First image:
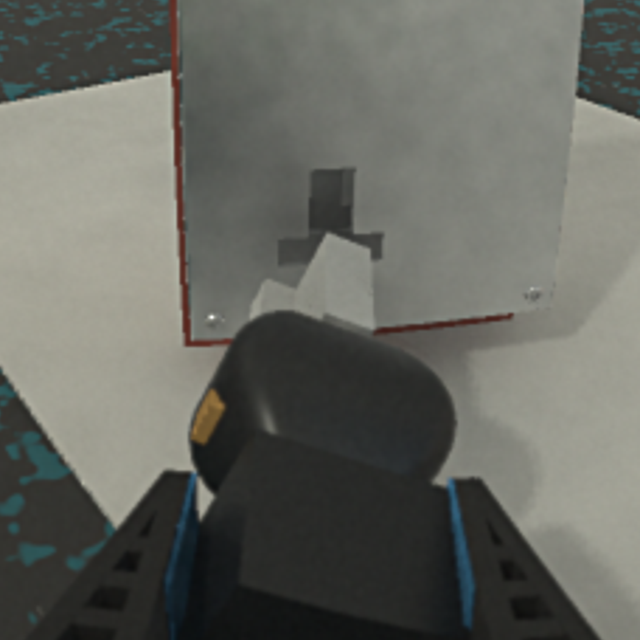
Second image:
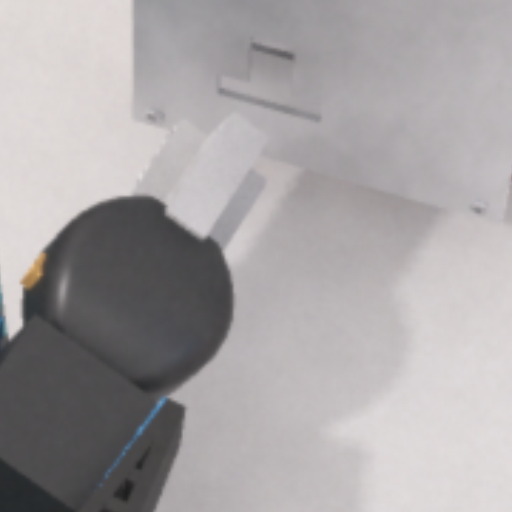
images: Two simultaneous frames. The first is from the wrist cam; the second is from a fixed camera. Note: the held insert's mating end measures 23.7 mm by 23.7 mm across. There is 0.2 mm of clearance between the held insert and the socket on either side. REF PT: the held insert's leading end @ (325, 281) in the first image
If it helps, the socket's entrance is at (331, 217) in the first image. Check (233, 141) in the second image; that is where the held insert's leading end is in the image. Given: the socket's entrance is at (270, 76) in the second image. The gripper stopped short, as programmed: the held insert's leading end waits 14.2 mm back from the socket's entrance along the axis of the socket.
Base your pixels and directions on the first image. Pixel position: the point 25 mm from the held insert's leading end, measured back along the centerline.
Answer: (323, 353)
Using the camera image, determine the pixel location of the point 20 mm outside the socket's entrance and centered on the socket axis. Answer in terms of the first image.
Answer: (348, 262)
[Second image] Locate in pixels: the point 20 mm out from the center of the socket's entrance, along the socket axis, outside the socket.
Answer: (241, 146)
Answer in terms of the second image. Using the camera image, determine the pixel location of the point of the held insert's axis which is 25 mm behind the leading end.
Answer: (177, 227)
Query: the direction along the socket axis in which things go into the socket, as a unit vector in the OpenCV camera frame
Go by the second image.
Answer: [0.32, -0.78, 0.53]
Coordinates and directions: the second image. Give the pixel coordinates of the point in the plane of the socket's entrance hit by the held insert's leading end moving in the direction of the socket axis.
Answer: (253, 92)
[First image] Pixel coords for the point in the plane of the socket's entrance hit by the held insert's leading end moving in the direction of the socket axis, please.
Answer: (314, 248)
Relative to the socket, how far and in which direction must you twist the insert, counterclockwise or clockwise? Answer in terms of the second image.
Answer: Twist it 23° counterclockwise.
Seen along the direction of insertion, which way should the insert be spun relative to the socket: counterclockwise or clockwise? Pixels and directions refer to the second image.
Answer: It should be spun counterclockwise.
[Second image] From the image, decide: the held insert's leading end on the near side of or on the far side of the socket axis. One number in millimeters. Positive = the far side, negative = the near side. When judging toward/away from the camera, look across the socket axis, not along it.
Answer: 8.2
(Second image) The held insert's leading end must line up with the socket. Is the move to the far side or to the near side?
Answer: Near side
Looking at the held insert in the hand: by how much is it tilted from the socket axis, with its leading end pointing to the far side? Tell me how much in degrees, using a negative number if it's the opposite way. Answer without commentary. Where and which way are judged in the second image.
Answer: -4
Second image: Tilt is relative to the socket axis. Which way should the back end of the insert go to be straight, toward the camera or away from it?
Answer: Toward the camera, by 4°.
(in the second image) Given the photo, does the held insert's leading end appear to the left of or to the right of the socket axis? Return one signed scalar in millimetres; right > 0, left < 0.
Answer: -2.1
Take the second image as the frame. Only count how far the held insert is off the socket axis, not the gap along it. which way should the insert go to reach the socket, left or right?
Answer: right
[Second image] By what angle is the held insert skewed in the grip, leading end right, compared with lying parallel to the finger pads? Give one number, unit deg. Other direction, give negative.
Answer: 0
